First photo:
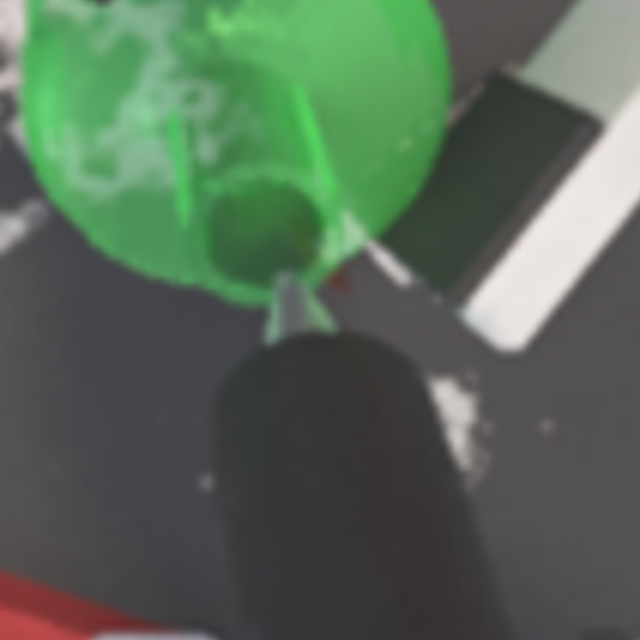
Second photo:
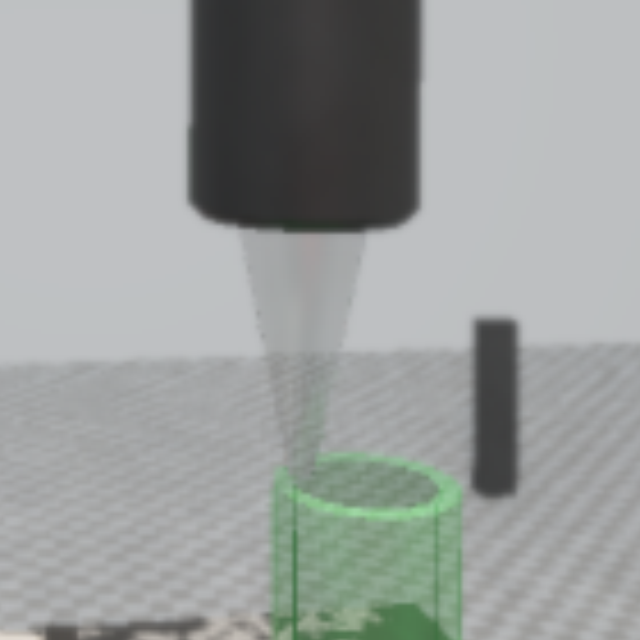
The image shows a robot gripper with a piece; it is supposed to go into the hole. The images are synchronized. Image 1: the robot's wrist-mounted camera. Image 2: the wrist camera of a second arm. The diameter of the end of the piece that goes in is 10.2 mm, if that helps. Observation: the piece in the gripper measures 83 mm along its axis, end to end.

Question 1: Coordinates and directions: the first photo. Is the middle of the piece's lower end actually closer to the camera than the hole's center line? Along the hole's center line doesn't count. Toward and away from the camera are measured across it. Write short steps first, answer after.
The first photo: tip at (288, 282), hole at (264, 235)
The second photo: tip at (300, 472), hole at (366, 483)
Let g be the gap along the axis, d the offset away from the first photo's camera, and s the offset to the right in the first photo
s ≈ 1.1 mm
In the first photo it looks 4.3 mm out along the axis: 0.51 g + 0.86 d - 0.01 s = 4.3
In the second photo it looks 0.4 mm out along the axis: 0.94 g + 0.12 d - 0.3 s = 0.4
Solving: g = 0.1 mm, d = 4.9 mm
=> No
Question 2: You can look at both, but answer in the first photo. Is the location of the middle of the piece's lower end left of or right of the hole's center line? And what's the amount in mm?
Right, 1.1 mm
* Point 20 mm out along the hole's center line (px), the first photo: (294, 372)
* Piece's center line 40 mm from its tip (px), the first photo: (368, 619)
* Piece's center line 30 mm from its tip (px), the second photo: (303, 84)
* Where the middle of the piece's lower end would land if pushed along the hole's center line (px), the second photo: (300, 474)
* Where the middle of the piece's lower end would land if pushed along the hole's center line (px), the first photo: (288, 281)
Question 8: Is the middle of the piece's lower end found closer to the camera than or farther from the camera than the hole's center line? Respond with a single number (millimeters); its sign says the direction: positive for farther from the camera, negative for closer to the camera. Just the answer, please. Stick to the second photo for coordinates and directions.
1.0
